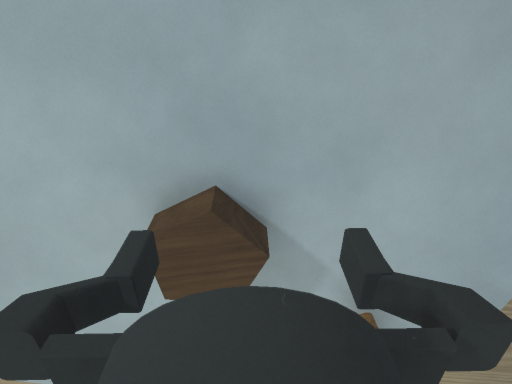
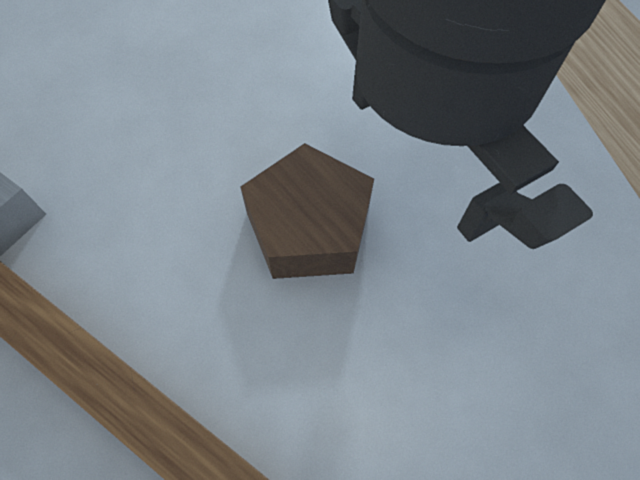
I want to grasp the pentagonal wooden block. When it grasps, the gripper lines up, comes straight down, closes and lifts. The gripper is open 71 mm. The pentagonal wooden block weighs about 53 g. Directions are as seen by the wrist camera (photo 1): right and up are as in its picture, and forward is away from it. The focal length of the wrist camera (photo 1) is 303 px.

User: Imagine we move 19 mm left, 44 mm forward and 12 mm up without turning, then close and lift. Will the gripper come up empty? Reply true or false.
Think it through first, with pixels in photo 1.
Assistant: Open fingertips: (148, 208) and (283, 207)
Their height above the table: 20 mm
Way in: clear.
The fingers overlap it by 8 mm from their tips.
They meet a corner or a slope.
That's too steep for friction to hold.
Answer: true
